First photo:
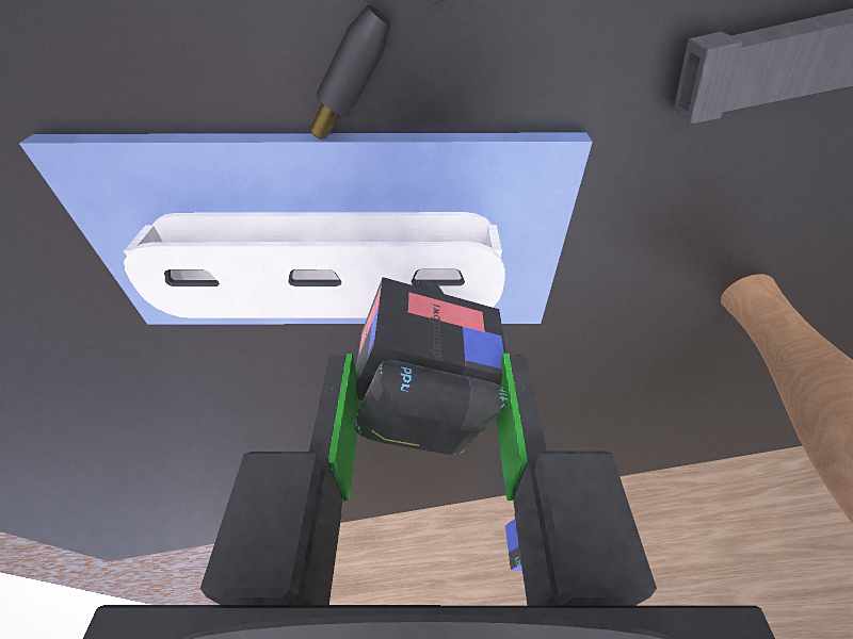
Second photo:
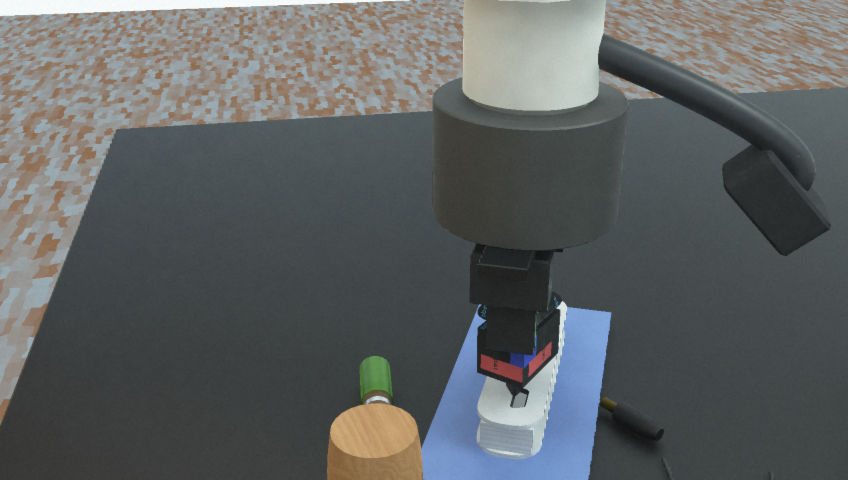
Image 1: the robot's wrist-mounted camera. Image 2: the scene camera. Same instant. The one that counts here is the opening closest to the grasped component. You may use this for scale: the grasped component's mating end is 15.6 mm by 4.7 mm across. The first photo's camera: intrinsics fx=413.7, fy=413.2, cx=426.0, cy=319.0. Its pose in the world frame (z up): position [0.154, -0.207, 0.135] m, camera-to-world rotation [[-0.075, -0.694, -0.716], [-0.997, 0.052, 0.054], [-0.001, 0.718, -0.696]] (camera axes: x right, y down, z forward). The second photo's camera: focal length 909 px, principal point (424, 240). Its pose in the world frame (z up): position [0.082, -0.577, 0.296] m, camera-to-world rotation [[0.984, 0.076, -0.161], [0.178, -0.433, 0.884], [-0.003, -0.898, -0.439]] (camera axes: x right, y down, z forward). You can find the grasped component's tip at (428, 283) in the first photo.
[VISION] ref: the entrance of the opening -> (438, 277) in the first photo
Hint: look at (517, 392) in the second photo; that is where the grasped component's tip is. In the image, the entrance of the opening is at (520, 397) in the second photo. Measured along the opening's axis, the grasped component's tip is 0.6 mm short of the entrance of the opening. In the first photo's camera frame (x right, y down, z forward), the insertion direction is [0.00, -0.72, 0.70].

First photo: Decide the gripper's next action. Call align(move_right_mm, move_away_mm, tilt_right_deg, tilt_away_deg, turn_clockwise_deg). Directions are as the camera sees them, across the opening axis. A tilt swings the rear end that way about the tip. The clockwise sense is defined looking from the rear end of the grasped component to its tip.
align(3.2, -2.0, 1, -1, -20)
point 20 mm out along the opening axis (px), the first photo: (439, 319)
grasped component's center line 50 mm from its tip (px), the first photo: (427, 411)
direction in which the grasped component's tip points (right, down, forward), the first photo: [0.01, -0.73, 0.69]
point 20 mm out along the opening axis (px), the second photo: (521, 363)
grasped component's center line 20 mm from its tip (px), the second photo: (518, 358)
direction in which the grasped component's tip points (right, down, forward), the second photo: [0.01, 0.90, 0.43]
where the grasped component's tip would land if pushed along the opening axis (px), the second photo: (516, 393)
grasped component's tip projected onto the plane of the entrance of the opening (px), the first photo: (428, 282)
